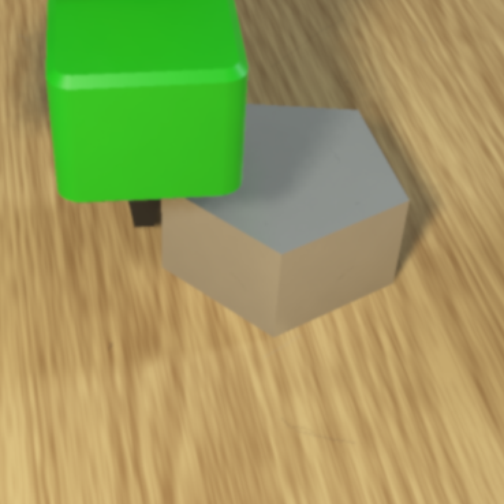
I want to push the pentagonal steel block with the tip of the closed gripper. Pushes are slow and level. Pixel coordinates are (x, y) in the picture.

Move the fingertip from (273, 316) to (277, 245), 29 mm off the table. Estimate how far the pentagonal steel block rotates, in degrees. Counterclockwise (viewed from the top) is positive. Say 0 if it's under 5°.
0

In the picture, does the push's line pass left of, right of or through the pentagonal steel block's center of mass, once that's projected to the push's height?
Through it

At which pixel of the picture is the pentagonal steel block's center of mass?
(281, 209)

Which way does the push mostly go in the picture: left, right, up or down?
up
